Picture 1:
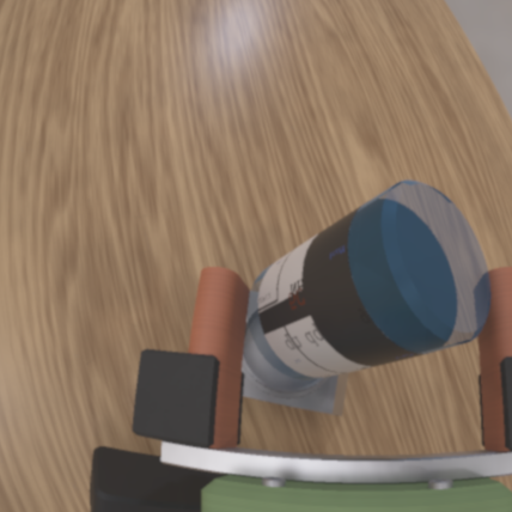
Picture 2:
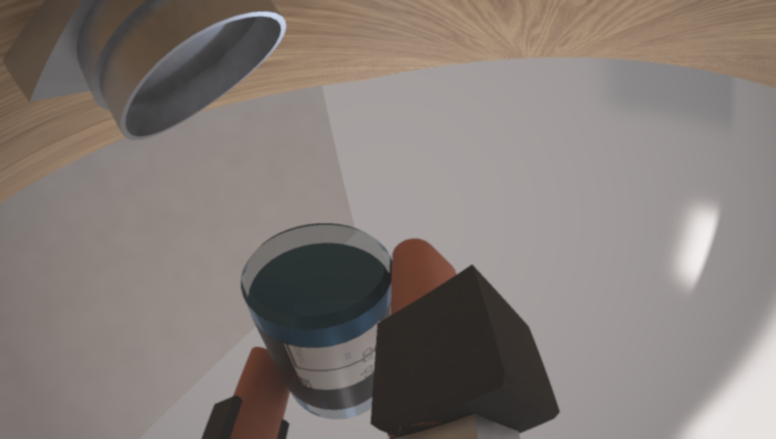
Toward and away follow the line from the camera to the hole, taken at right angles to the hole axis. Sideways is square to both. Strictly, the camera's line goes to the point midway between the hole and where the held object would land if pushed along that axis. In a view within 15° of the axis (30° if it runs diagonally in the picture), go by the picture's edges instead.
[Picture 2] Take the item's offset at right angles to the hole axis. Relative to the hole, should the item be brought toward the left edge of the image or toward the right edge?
It should be brought toward the right edge.

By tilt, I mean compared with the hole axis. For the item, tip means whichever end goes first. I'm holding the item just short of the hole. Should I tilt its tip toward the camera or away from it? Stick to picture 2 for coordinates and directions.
Away from the camera.

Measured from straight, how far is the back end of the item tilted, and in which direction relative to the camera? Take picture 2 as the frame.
22°, away from the camera

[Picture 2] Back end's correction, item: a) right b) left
a

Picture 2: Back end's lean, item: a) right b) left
b
